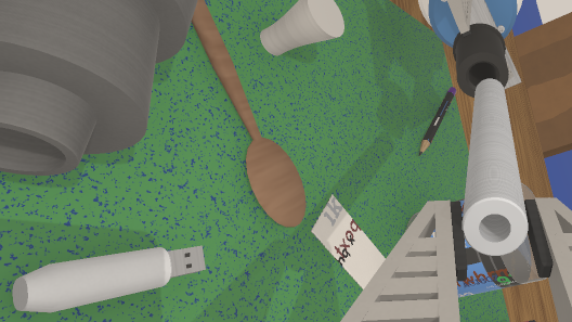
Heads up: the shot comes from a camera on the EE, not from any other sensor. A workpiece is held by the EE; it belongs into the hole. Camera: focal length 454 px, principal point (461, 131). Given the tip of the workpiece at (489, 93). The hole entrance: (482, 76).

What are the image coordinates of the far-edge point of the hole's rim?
(484, 88)
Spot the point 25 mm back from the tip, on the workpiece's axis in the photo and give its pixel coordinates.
(490, 107)
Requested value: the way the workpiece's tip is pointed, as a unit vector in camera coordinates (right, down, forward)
[0.05, -0.31, 0.95]
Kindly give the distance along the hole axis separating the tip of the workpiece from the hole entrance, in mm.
15.6
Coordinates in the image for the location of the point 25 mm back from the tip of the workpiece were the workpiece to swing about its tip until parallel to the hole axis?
(494, 124)
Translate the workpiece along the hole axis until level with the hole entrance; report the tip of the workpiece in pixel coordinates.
(487, 76)
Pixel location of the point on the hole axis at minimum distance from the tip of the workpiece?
(484, 93)
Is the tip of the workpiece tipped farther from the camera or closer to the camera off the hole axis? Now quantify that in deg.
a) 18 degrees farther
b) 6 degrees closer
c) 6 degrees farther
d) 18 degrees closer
a
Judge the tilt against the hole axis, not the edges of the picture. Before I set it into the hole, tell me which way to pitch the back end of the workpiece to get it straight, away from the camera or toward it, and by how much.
Away from the camera by 18°
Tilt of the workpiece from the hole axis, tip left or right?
right
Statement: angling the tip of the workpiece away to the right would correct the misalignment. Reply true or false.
false
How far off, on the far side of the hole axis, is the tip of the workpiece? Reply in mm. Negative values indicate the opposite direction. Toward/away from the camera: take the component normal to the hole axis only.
+0.4
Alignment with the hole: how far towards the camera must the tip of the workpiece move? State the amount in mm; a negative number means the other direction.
+0.4
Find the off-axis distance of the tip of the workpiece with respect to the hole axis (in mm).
2.3
